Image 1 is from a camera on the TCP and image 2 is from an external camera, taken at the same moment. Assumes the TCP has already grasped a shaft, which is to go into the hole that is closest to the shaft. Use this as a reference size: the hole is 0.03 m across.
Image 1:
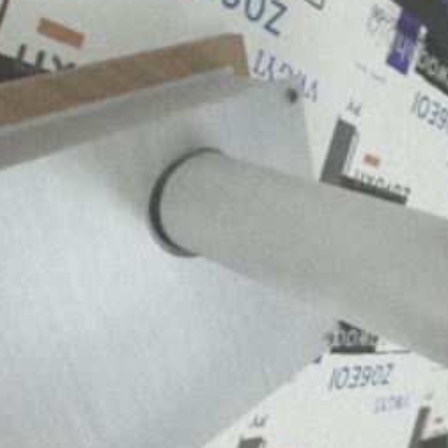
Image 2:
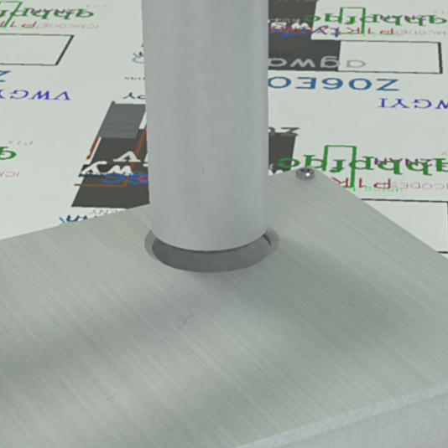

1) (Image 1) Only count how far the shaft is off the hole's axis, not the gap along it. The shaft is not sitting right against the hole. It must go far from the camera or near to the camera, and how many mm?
Far from the camera, by 0.7 mm.
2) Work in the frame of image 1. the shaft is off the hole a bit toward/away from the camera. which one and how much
toward, 0.7 mm
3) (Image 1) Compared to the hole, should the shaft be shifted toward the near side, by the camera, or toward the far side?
Toward the far side, 0.7 mm.
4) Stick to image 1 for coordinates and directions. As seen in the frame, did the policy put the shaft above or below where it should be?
Above
